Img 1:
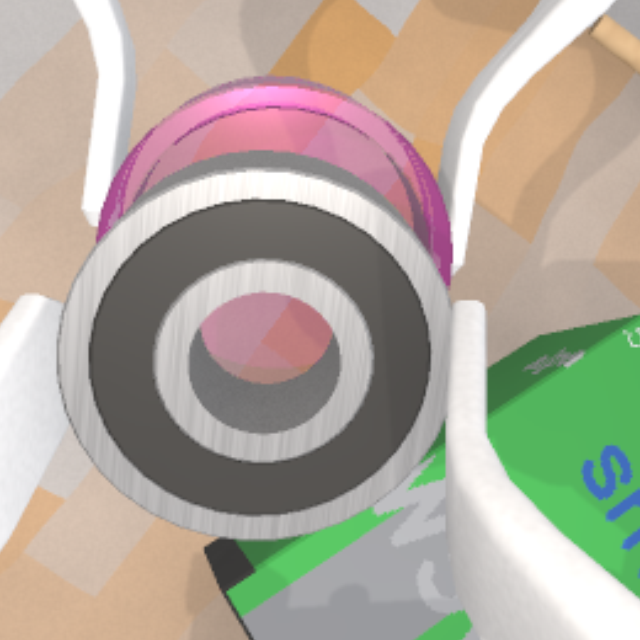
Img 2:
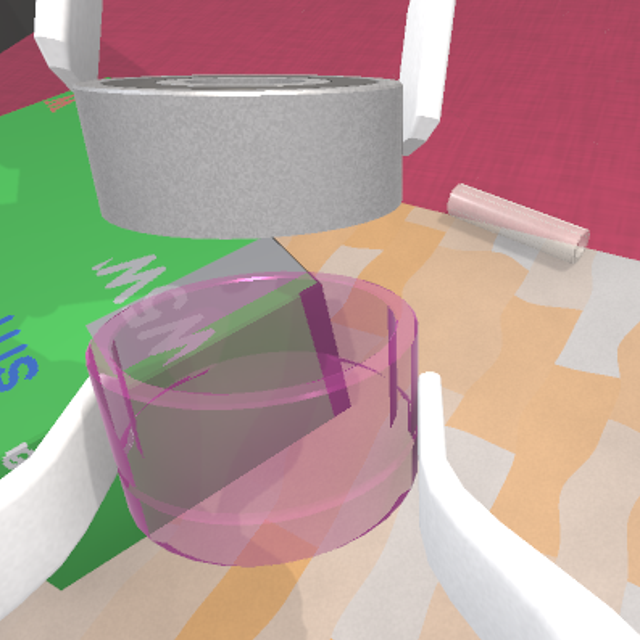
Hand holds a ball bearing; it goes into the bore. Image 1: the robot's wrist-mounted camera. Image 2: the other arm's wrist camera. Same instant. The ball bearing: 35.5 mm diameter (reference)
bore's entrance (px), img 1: [281, 262]
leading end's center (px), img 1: [267, 322]
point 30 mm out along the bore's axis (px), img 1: [287, 339]
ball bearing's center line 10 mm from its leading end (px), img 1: [266, 353]
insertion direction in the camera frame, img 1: [-0.20, -0.24, 0.95]
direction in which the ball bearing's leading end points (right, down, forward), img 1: [-0.18, -0.25, 0.95]
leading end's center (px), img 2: [257, 198]
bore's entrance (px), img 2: [258, 323]
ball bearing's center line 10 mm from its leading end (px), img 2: [248, 110]
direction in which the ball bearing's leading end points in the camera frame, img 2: [-0.01, 0.88, 0.48]
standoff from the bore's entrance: 15.3 mm
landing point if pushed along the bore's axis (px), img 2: [272, 314]
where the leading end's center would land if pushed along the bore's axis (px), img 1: [267, 285]
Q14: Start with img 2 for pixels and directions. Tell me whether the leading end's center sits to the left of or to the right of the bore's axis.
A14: right
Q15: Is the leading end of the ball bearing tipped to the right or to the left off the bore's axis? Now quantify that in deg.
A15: 1° left
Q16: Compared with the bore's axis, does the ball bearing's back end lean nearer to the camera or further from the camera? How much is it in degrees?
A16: 0°
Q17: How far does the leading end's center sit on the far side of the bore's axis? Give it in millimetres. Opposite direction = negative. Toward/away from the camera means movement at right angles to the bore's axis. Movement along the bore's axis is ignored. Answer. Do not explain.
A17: 2.6
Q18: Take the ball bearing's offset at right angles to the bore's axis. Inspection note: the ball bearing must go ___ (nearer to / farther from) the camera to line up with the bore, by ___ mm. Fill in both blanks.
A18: Nearer to, 2.6 mm
